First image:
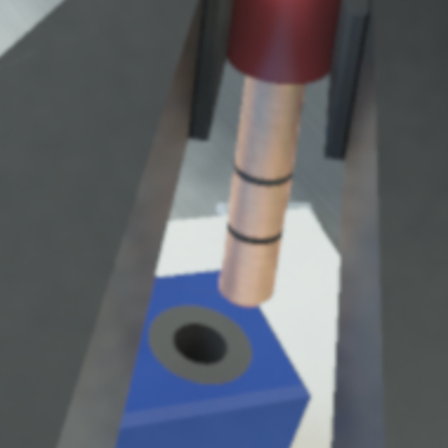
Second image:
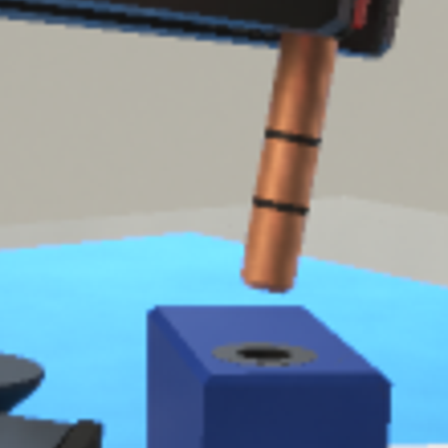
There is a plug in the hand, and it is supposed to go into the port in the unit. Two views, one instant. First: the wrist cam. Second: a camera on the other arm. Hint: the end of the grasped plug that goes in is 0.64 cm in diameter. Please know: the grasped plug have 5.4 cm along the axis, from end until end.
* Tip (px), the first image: (245, 295)
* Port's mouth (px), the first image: (200, 343)
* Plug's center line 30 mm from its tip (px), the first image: (278, 60)
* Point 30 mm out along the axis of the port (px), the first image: (268, 143)
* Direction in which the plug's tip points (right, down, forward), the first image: [-0.11, 0.89, 0.44]
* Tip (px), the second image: (265, 290)
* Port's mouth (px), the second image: (264, 354)
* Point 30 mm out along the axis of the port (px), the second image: (272, 87)
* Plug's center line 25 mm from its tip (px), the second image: (305, 64)
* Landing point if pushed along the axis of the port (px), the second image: (263, 360)
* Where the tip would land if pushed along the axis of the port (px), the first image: (228, 345)
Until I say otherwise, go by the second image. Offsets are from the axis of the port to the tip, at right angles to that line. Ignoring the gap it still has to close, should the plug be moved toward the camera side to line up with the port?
No
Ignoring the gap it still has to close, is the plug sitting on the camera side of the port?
Yes
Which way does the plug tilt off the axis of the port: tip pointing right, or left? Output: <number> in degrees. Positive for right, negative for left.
-8.4
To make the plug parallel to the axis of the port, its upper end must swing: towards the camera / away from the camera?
Towards
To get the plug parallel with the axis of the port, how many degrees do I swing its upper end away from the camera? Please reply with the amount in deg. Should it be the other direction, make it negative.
-6.5
